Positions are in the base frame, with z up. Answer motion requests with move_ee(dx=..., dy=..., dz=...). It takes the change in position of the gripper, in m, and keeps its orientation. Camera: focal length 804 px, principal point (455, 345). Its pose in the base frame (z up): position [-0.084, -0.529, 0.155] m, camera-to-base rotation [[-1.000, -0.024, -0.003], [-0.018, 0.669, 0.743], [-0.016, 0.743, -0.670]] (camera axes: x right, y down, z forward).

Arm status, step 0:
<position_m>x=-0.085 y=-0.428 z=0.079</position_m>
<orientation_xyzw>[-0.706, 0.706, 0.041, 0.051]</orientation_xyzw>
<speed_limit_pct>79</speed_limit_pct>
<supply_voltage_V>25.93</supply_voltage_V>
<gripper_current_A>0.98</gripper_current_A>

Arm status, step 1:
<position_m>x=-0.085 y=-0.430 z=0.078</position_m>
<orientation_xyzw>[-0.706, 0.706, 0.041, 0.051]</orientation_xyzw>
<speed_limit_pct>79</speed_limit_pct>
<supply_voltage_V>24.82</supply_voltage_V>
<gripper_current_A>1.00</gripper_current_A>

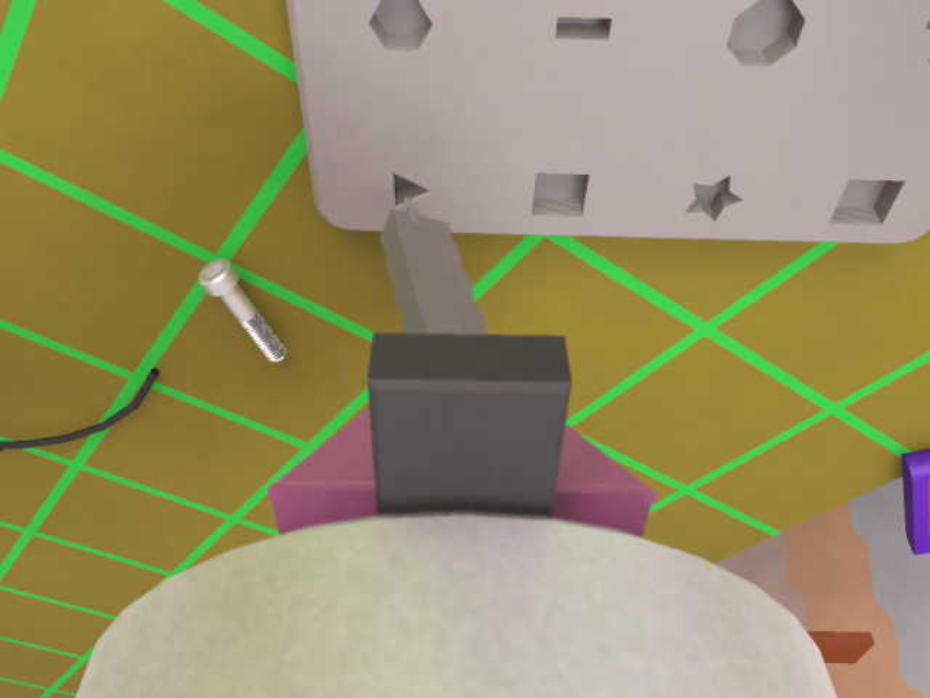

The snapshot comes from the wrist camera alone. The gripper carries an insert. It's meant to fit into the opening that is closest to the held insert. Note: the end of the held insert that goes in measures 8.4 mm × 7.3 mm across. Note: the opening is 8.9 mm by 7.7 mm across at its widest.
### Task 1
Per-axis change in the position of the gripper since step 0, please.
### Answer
x=0.000 y=-0.002 z=-0.001
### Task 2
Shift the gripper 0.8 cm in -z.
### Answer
move_ee(dx=0.000, dy=0.000, dz=-0.008)
